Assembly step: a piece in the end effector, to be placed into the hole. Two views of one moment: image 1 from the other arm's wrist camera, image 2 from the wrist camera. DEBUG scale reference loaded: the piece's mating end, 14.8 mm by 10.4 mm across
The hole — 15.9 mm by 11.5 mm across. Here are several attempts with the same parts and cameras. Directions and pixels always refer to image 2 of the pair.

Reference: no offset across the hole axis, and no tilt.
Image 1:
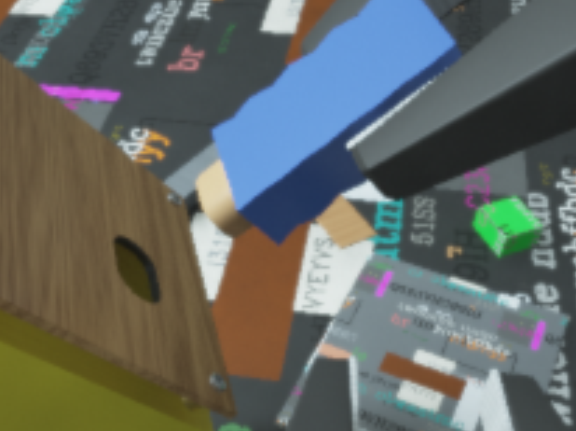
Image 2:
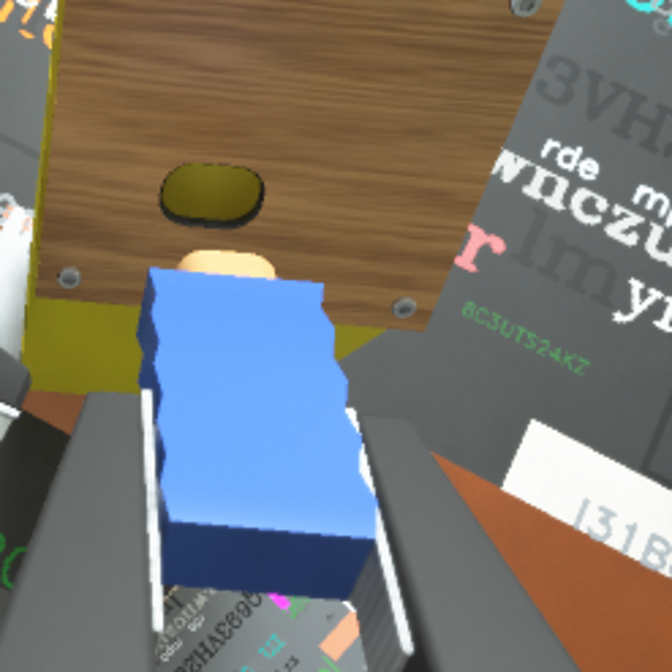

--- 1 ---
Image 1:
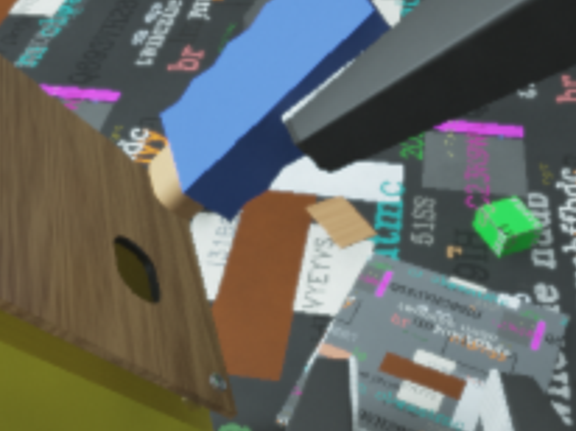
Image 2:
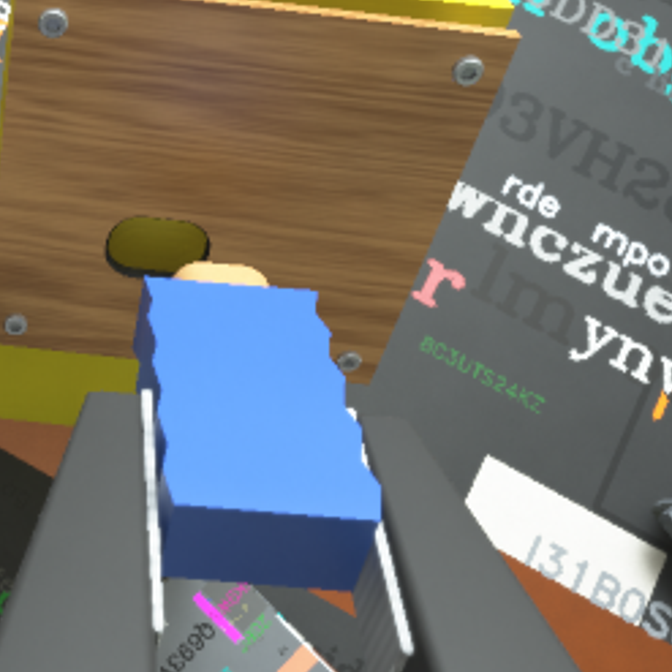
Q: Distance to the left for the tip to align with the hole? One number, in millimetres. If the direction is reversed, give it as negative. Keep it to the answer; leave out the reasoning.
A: +8.5
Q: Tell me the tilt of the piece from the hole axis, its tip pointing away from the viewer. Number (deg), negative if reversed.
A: +5
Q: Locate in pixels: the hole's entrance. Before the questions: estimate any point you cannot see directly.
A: [157, 249]

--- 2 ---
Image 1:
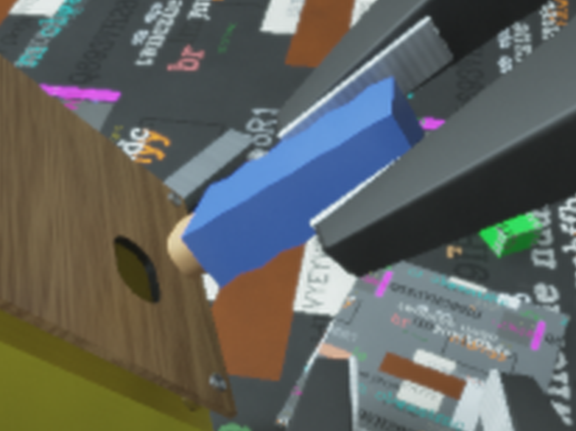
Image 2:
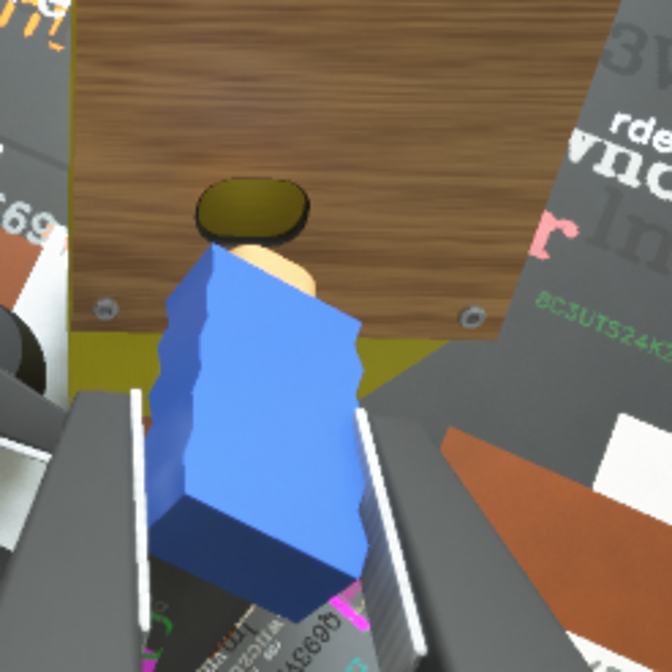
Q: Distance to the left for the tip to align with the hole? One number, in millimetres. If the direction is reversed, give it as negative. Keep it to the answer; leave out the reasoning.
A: 0.0
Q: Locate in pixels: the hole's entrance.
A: [251, 213]
